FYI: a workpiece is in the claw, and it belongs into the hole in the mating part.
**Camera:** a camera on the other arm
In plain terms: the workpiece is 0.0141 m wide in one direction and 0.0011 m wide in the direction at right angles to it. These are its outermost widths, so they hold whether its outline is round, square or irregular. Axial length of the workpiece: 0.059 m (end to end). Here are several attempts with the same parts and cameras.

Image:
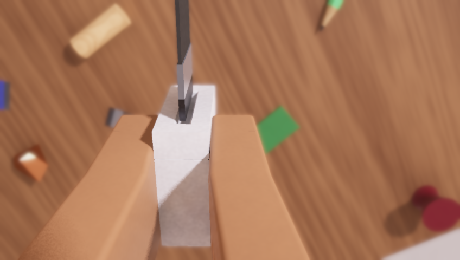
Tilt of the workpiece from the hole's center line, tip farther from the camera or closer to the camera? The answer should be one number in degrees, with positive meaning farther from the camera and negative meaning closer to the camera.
0

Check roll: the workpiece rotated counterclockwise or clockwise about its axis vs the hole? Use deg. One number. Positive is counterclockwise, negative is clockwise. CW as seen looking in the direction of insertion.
0
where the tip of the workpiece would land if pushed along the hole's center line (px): (186, 106)
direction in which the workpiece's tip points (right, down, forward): [0.00, 0.90, 0.44]
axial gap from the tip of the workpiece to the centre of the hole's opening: 0.2 mm

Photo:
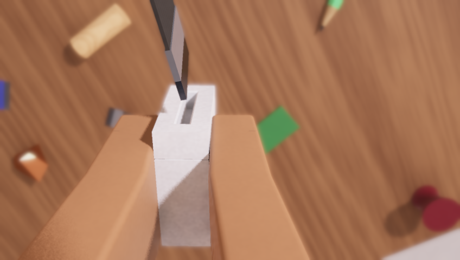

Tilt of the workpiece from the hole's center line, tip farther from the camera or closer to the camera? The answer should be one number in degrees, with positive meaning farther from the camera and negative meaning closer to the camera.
+17

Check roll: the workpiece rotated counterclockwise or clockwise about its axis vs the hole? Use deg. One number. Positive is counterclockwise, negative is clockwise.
+2
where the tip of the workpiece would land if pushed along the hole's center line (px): (186, 106)
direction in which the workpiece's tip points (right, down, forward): [0.17, 0.71, 0.69]
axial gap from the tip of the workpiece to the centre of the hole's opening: 6.1 mm

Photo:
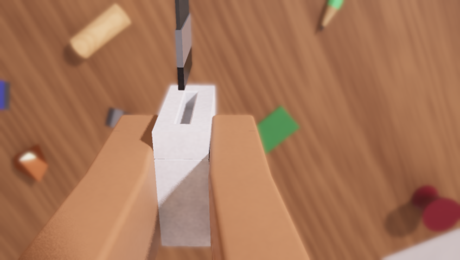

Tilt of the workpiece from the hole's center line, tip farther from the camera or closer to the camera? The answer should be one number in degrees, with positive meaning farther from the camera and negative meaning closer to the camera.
0

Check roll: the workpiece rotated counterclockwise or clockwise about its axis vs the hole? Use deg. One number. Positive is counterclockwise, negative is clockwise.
0
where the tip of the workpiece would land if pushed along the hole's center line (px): (187, 105)
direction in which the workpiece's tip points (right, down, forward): [0.00, 0.90, 0.44]
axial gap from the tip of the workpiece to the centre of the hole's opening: 5.7 mm

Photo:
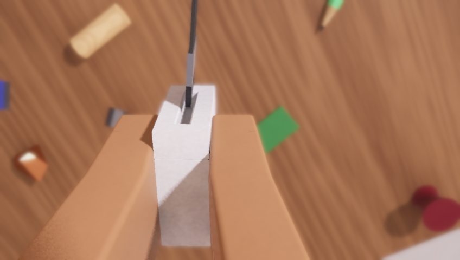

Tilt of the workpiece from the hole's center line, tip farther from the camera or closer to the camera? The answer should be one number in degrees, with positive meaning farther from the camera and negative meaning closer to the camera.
-1

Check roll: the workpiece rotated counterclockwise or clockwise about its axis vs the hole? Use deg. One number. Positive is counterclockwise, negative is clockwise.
+3
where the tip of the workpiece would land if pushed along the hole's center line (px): (189, 95)
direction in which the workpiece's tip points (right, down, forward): [-0.09, 0.90, 0.42]
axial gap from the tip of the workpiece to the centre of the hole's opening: 0.3 mm

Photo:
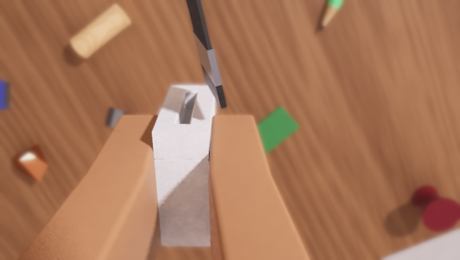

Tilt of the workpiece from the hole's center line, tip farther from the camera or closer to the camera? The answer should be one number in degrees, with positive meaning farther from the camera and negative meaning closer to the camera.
+2

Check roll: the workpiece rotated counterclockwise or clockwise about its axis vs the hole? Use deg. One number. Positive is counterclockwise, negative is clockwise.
+14
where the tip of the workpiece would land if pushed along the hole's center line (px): (215, 111)
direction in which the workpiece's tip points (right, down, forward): [0.20, 0.86, 0.47]
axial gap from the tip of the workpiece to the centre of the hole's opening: 3.6 mm

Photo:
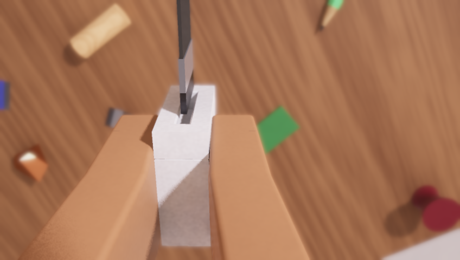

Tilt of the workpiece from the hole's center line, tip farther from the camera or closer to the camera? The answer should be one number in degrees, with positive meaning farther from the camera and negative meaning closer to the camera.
0

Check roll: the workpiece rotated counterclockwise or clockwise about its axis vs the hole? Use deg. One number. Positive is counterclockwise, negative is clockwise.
0
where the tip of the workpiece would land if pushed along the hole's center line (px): (188, 101)
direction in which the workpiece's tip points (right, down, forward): [0.00, 0.90, 0.44]
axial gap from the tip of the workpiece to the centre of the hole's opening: 0.4 mm

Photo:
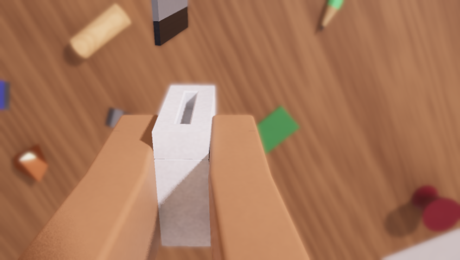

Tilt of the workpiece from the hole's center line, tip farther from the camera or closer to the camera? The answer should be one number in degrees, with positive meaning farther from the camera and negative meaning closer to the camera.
0

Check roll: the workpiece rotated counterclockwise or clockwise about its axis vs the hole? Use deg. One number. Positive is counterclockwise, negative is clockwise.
-13
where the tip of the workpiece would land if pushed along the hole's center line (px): (176, 101)
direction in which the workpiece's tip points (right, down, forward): [0.00, 0.90, 0.44]
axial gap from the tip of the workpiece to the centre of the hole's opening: 12.6 mm

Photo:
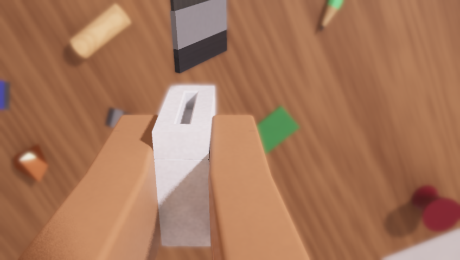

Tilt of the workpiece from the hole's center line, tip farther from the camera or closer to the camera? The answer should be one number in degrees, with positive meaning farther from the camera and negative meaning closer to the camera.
+2

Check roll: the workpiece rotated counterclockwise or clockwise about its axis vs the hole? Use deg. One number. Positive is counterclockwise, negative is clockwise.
-32
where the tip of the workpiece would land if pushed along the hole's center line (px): (204, 108)
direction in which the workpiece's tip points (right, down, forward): [0.02, 0.88, 0.47]
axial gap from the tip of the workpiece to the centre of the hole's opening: 9.0 mm
